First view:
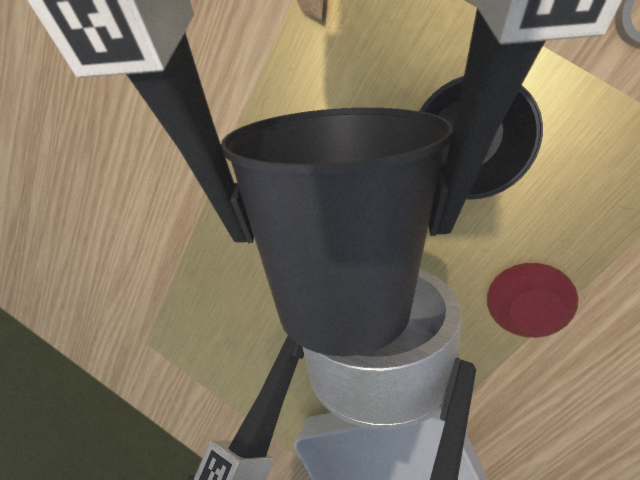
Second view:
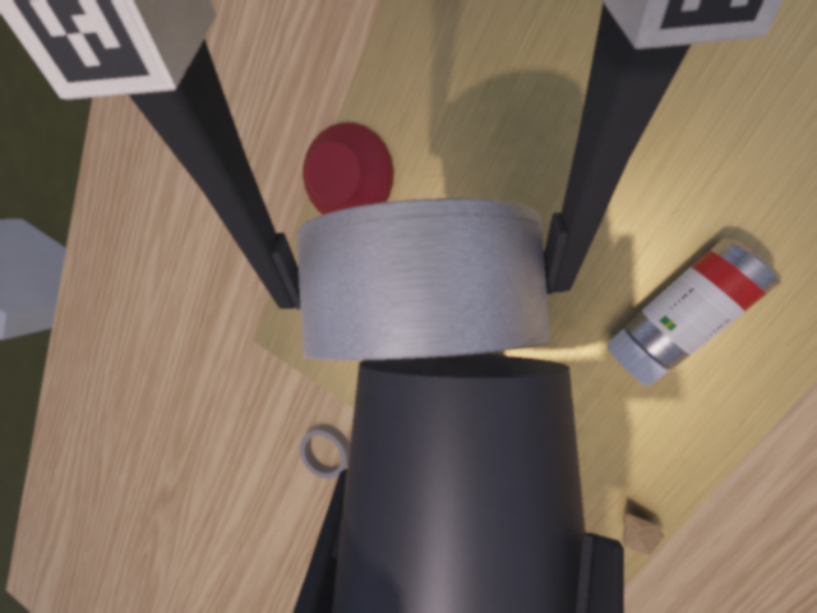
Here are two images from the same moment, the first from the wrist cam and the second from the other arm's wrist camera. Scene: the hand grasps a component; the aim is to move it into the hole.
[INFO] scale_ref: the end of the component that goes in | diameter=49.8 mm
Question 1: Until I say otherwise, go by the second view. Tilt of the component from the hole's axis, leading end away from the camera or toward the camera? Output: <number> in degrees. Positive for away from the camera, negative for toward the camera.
-1.1

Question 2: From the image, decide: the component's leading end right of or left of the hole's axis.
Right

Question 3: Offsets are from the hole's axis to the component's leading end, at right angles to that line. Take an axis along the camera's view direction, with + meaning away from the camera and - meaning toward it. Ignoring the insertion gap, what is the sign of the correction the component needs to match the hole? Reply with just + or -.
+

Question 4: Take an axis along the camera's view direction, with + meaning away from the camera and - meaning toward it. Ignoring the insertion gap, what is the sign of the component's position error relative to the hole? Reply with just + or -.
-
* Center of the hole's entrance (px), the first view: [375, 305]
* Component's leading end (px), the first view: [343, 306]
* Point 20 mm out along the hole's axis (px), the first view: [371, 262]
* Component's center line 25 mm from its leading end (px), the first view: [340, 250]
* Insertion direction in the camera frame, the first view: [0.14, 0.87, 0.47]
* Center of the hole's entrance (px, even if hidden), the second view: [425, 347]
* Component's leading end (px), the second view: [461, 362]
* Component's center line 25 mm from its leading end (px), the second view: [460, 466]
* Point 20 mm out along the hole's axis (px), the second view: [429, 423]
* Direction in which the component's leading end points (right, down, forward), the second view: [0.01, -1.00, 0.01]
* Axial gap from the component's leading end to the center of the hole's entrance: 0.004 m
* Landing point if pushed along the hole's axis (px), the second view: [460, 347]
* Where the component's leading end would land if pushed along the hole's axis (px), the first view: [344, 313]

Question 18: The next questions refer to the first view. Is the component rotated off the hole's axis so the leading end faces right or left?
Left

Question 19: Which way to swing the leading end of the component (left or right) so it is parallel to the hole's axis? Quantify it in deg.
3.9° right
